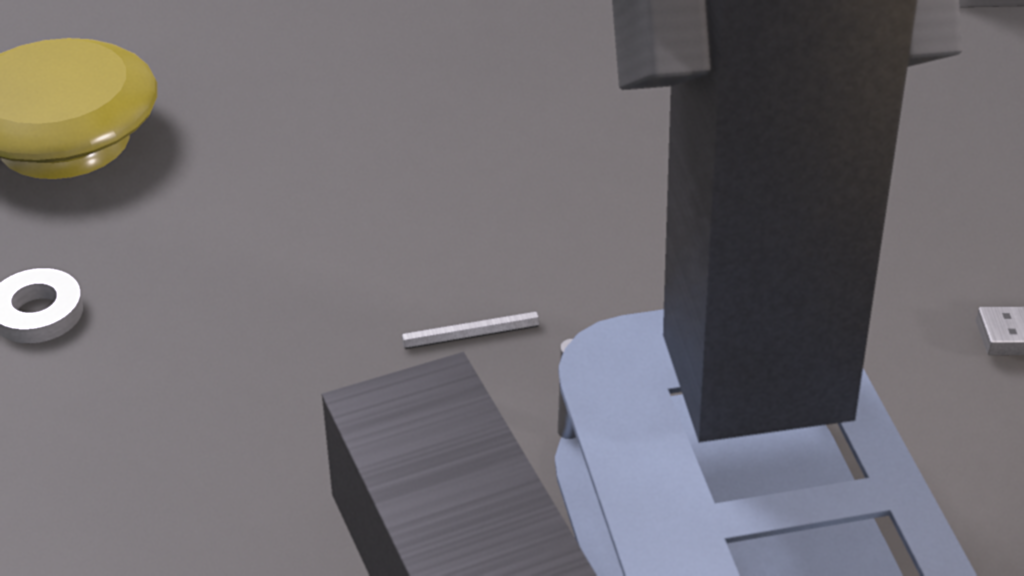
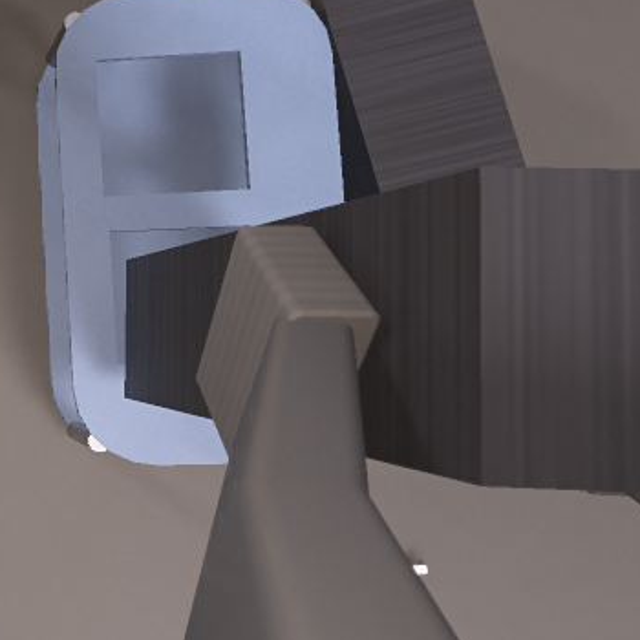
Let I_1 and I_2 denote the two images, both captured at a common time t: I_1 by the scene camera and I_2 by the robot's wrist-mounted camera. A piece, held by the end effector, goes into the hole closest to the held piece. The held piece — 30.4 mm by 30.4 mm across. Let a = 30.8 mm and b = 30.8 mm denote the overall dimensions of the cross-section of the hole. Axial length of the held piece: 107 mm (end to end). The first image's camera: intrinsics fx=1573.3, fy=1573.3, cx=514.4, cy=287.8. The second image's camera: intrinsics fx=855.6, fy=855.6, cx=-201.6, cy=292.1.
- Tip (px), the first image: [755, 376]

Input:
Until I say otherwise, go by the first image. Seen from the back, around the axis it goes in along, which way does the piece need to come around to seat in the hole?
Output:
Counterclockwise

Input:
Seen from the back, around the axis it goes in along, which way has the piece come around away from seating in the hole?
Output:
Clockwise
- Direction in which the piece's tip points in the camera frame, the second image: [0.07, 0.05, 1.00]
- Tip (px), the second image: [196, 330]
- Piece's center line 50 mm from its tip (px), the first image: [773, 171]
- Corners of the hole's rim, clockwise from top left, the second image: [109, 231], [249, 225], [258, 360], [117, 365]
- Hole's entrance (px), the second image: [183, 295]
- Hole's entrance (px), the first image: [765, 431]
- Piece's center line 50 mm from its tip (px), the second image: [320, 330]

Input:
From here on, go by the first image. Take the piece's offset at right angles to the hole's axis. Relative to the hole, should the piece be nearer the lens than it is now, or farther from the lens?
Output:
Nearer

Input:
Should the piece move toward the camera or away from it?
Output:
toward

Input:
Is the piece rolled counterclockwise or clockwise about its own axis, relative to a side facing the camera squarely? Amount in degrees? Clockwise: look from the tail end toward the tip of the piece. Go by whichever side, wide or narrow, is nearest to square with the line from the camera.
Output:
Counterclockwise, 19°
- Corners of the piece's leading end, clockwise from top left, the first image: [662, 335], [808, 315], [855, 421], [698, 442]
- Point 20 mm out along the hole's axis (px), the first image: [778, 358]
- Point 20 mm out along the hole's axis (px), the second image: [215, 289]
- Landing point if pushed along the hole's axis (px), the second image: [185, 331]

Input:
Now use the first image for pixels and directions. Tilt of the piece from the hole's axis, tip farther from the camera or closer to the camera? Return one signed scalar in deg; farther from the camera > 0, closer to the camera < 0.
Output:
0
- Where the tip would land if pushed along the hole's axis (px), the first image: [751, 402]

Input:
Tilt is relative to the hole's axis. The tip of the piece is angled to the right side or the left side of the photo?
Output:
It is angled to the right side.
